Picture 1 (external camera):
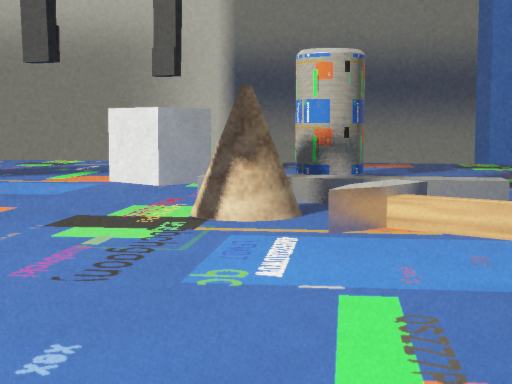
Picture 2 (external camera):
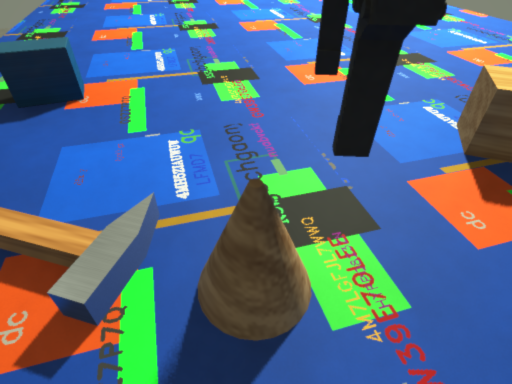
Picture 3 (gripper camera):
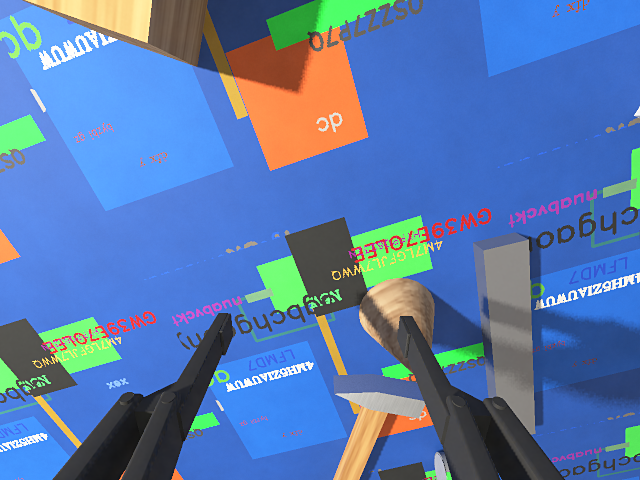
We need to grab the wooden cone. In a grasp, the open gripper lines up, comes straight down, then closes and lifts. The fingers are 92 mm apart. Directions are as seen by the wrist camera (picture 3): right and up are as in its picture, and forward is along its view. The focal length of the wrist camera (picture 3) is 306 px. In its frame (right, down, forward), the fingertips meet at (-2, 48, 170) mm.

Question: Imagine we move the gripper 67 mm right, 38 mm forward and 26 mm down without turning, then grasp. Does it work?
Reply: Yes

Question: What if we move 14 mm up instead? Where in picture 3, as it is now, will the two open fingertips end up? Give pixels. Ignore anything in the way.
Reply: (232, 300) and (398, 302)

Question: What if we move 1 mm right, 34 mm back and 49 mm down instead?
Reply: (213, 457) and (420, 459)

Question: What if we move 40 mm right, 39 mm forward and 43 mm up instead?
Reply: (307, 245) and (442, 248)

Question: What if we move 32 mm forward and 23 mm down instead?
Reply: (246, 346) and (386, 348)

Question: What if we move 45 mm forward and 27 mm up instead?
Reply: (250, 268) and (381, 270)

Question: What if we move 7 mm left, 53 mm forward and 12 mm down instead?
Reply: (244, 321) and (370, 323)

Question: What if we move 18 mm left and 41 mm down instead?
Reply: (199, 399) and (365, 401)

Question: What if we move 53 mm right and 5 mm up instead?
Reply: (327, 315) and (493, 318)
